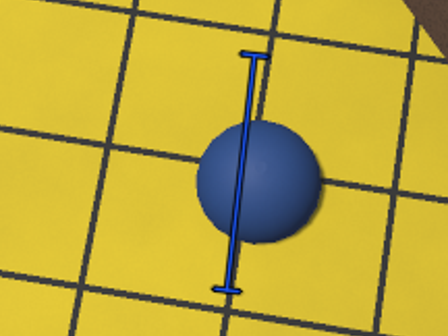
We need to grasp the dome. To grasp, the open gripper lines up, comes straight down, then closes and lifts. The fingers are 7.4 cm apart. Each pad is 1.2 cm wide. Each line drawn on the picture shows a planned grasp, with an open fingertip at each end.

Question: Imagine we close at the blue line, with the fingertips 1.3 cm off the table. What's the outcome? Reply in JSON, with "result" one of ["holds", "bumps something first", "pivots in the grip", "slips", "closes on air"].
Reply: {"result": "slips"}
